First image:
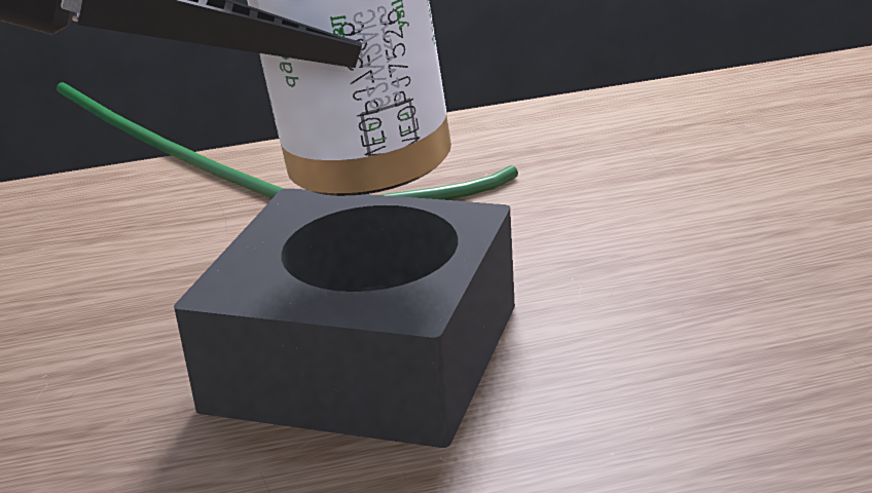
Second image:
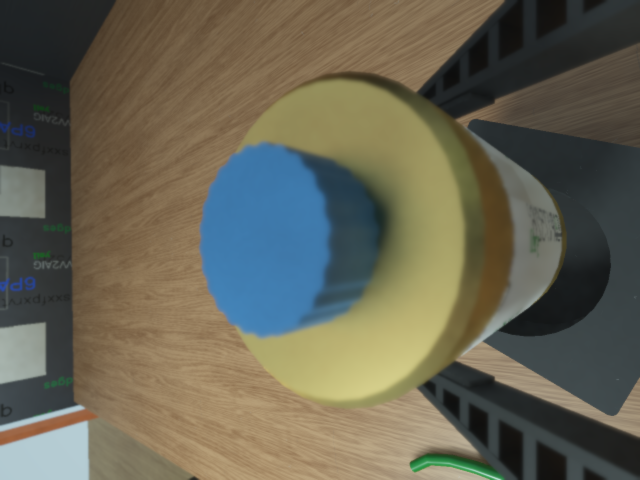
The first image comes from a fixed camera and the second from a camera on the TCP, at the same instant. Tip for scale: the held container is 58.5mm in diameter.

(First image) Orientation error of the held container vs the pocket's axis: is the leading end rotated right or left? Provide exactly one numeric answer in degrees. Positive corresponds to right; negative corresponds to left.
4
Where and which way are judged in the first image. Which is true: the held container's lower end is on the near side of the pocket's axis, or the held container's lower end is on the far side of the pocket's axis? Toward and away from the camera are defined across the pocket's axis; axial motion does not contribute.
near side
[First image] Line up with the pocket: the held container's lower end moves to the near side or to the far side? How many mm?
far side, 8 mm
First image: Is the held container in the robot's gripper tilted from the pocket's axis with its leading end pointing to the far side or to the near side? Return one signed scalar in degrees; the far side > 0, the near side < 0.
-1
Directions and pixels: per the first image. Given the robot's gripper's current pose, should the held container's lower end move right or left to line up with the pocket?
left
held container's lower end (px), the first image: [370, 161]
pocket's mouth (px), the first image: [369, 245]
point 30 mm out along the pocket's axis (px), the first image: [361, 173]
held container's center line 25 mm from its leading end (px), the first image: [357, 95]
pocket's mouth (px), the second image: [515, 260]
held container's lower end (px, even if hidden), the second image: [473, 239]
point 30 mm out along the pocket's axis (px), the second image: [491, 261]
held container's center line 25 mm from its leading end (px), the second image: [449, 239]
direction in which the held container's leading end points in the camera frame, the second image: [0.64, 0.00, 0.77]
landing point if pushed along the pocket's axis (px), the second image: [506, 241]
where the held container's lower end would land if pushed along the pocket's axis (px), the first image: [380, 255]
